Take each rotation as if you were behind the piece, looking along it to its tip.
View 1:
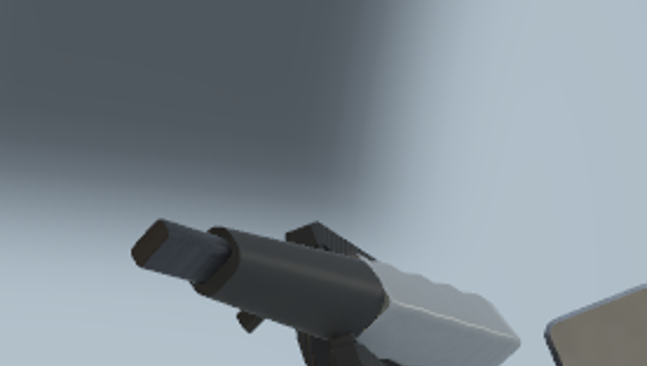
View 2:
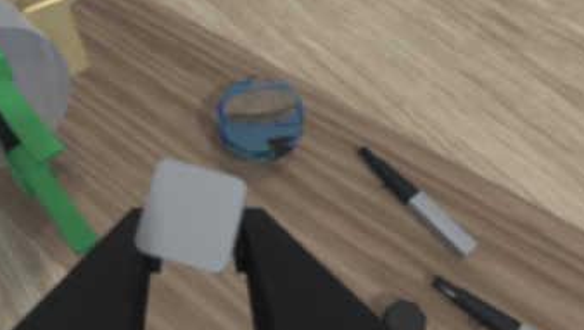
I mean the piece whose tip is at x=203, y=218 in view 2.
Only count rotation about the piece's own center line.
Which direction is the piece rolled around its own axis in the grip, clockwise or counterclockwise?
clockwise
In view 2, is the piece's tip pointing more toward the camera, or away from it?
away
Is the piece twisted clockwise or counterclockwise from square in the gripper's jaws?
clockwise
